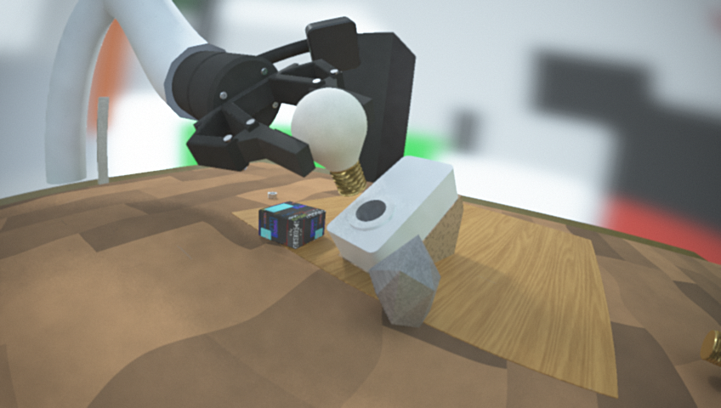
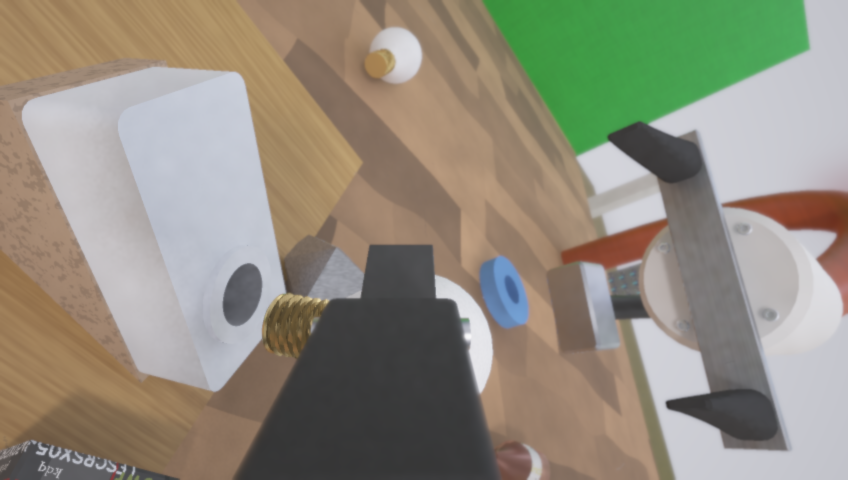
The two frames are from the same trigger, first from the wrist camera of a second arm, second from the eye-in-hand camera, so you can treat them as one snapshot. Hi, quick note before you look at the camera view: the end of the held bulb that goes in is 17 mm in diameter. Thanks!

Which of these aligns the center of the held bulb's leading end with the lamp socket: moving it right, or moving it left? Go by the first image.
right

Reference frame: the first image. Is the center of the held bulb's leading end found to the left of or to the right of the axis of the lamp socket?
left

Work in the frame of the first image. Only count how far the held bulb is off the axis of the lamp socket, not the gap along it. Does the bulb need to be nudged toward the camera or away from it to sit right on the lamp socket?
Toward it

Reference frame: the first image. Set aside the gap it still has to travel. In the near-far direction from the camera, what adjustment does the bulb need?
Move it nearer the camera.

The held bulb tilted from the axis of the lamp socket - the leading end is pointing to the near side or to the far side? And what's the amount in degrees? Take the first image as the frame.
1° to the near side

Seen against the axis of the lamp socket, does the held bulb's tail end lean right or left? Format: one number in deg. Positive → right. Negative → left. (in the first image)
2

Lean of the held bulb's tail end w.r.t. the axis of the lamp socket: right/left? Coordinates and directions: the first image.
right
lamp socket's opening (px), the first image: [370, 210]
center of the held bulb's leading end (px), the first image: [352, 188]
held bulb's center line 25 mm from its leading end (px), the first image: [338, 149]
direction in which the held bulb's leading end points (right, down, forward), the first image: [0.28, 0.77, 0.58]
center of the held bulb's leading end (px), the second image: [278, 322]
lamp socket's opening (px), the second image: [243, 294]
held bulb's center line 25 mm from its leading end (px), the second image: [363, 338]
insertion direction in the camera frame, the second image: [-0.96, -0.14, 0.24]
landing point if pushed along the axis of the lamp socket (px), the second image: [230, 312]
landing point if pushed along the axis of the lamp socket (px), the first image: [361, 208]
